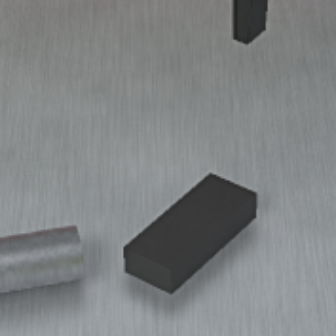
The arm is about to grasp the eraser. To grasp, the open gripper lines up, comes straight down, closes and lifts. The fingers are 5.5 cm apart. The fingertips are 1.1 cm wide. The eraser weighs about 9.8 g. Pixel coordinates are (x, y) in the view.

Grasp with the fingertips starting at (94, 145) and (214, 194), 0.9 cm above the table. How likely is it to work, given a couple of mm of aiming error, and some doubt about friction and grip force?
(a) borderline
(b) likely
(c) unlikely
c
